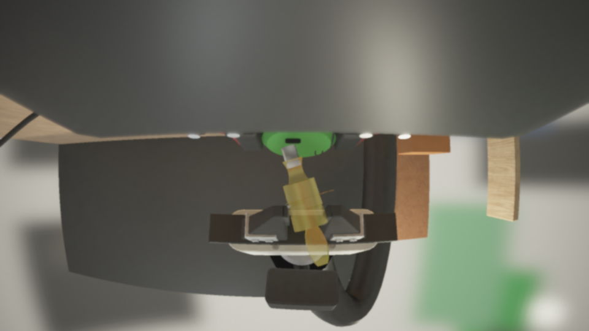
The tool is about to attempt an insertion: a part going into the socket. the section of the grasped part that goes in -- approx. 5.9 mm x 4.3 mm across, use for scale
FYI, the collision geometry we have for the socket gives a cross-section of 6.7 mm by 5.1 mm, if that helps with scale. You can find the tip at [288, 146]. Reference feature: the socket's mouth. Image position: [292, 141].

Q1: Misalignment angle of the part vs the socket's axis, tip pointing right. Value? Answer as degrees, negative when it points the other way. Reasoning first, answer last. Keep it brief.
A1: Tip at [288, 146]
50 mm back along its center line: [321, 261]
If it were straight, that would be at [287, 276]
The difference has a component of 36.8 px right
At about 2.59 px/mm, that's 36.8 / 2.59 = 14.2 mm
Its rear end leans asin(14.2 / 50) = 16° that way, so its tip points left
=> -16

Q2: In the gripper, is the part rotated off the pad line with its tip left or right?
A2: left

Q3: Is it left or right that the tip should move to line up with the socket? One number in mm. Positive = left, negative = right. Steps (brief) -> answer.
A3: Tip at [288, 146], socket at [292, 141]
Gap along the axis ≈ 4.6 mm
Pushed straight in, it lands at [288, 135]
Its miss has a component of 4.6 px left
Scale that way ≈ 2.43 px/mm
Offset = 4.6 / 2.43 = 1.9 mm
=> -1.9

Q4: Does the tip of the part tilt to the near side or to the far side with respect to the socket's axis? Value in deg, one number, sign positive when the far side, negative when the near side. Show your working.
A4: If it were straight, the part would be seen about 65° from end-on
It's seen about 87° from end-on
Its rear end leans 87 - 65 = 22° to the far side, so its tip points to the near side
=> -22

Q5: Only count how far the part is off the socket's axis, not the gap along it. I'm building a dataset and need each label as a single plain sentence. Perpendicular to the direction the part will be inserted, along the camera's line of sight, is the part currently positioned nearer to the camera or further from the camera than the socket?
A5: It is positioned nearer to the camera.

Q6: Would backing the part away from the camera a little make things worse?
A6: No
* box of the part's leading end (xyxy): [281, 143, 295, 148]
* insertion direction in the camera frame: [0.00, -0.93, 0.36]
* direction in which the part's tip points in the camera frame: [-0.28, -0.96, -0.03]
